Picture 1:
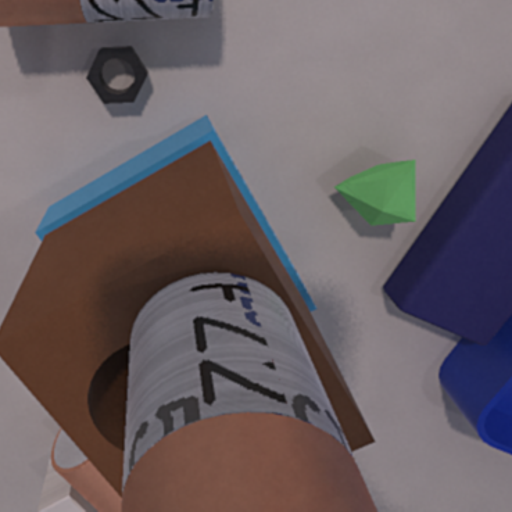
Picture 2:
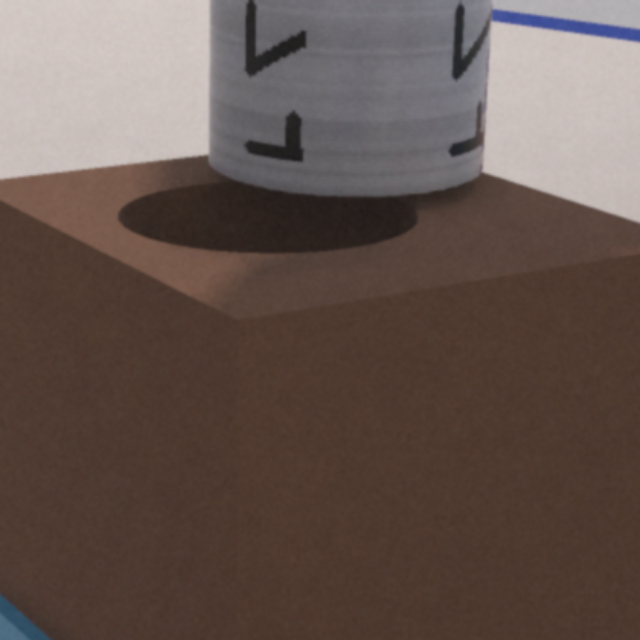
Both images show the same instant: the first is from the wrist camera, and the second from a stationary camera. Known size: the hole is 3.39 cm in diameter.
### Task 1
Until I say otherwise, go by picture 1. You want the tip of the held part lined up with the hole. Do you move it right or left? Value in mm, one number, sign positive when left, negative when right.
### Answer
10.7
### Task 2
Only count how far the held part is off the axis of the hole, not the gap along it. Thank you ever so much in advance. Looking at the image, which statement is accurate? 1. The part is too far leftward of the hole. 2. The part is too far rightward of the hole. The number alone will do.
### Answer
2
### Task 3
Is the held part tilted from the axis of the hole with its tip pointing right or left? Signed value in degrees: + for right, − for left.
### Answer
-1
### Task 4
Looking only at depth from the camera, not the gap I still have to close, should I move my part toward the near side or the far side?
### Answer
Toward the far side.
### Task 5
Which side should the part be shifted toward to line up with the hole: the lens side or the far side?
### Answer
the far side
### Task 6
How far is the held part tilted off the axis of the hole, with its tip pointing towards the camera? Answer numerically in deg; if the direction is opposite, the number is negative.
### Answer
1
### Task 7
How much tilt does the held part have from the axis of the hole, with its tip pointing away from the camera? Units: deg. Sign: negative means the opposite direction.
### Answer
-1
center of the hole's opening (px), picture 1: [166, 402]
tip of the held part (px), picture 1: [212, 343]
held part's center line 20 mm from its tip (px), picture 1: [227, 425]
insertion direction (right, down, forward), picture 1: [0.00, -0.33, 0.94]
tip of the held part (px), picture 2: [345, 164]
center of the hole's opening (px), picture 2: [268, 214]
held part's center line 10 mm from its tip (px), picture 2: [348, 82]
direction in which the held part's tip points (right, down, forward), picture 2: [-0.02, 0.93, 0.36]
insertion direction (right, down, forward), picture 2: [-0.01, 0.94, 0.35]
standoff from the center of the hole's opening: 2.1 mm
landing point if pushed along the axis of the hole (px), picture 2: [345, 181]
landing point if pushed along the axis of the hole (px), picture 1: [211, 336]
